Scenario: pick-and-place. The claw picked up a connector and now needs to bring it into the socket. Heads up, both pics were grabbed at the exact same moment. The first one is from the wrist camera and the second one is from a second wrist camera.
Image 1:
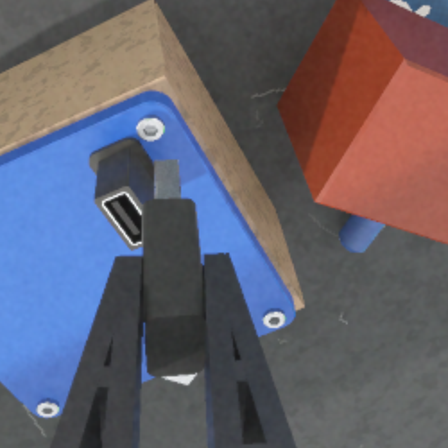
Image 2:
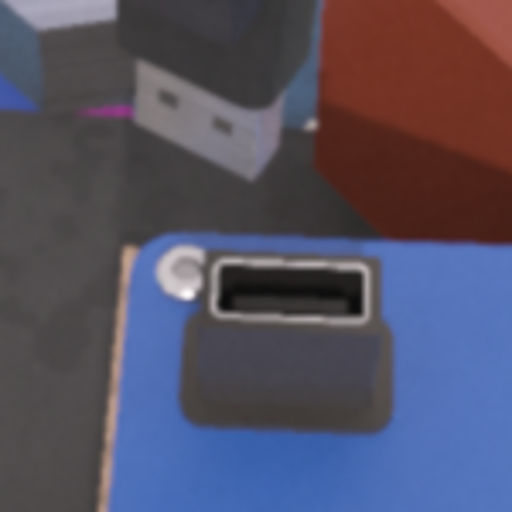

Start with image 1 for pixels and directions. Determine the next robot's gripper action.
Tilt the connector's back end 2.6° toward the camera, pivoting on its tip. Roll it 27.2° counterclockwise, as seen from its back end. Move the connector 6.9 mm left and 13.0 mm away from the camera. Then guide it straight in.
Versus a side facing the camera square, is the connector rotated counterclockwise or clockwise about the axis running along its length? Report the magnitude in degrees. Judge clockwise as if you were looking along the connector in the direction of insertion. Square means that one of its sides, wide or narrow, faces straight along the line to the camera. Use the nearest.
Clockwise, 2.2°
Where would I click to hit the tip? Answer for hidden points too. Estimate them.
(166, 184)
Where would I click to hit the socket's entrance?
(129, 219)
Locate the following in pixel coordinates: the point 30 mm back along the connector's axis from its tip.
(173, 306)
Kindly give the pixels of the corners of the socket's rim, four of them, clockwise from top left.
(102, 202), (125, 192), (156, 235), (133, 244)
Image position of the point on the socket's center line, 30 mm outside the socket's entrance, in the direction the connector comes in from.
(123, 333)
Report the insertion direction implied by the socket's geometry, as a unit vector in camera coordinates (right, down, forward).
[-0.12, -0.54, 0.83]
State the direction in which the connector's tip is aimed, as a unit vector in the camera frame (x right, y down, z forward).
[-0.15, -0.58, 0.80]
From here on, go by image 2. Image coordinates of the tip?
(205, 135)
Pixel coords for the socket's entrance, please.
(290, 291)
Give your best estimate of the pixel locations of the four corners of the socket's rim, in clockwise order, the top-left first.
(218, 262), (365, 268), (365, 320), (214, 314)
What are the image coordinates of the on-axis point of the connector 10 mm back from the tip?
(211, 62)
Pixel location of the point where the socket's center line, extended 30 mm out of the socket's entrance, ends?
(301, 69)
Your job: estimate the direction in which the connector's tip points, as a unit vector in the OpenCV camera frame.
[-0.05, 0.59, 0.81]
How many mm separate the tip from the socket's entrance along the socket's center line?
5.1 mm
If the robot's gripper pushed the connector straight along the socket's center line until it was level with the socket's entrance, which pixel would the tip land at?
(206, 169)
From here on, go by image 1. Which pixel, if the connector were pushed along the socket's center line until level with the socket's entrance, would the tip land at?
(166, 167)
